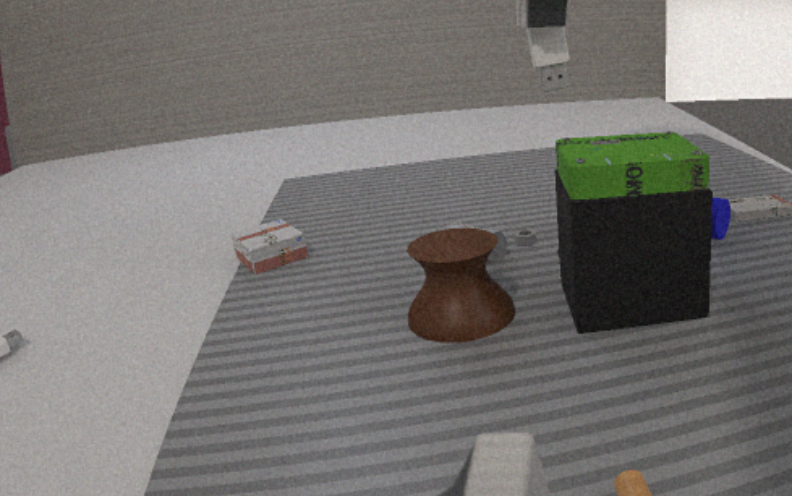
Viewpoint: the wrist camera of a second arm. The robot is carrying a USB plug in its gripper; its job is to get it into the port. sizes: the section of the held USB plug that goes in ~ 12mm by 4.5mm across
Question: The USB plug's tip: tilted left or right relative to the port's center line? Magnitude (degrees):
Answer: 9.4° right
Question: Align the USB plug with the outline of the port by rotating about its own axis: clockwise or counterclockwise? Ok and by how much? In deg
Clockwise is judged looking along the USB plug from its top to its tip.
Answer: Can't tell exactly from this view: somewhere between 24.0° clockwise and 7.0° counterclockwise. A closer look or another angle would help.
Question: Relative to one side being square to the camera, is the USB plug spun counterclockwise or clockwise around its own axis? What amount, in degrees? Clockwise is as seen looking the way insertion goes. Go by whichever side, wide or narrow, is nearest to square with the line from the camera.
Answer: Unclear from this view: probably between 3.0° counterclockwise and 34.0° counterclockwise. A closer look or another angle would help.
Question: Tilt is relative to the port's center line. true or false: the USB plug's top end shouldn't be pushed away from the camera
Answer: true
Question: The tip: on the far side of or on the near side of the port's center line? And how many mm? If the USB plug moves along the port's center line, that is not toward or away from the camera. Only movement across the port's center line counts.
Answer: Hard to tell from this view: somewhere between 7 mm to the near side and 8 mm to the far side. I'd look again from closer, or from another side.
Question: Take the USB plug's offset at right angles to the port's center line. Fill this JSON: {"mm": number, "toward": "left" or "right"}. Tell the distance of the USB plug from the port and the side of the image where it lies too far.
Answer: {"mm": 23, "toward": "left"}
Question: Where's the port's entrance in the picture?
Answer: (605, 142)
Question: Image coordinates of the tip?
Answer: (556, 89)
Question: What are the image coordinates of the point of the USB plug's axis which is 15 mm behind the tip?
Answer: (550, 59)
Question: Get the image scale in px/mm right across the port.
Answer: 2.0
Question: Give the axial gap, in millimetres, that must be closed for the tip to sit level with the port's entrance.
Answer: 28 mm
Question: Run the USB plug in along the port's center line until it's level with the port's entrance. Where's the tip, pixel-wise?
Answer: (558, 145)
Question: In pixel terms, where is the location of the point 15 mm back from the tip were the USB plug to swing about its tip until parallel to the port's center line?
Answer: (555, 58)
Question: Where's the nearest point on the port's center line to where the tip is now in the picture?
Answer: (604, 87)
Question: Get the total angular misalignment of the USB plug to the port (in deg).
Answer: 13.3
